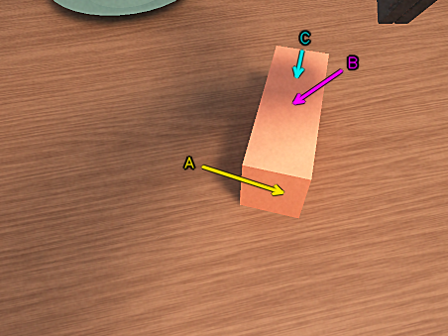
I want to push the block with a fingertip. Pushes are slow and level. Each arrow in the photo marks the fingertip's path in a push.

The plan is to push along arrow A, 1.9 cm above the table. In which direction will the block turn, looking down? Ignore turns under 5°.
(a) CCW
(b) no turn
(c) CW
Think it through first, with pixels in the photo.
The push goes from (203, 166) to (281, 192).
In the photo, it goes mostly right.
The center of mass is at (286, 125). Projected to the push's height, it's at (285, 129).
The push's line passes below the center of mass.
Pushing right, below the center of mass, turns it counterclockwise.
Answer: a
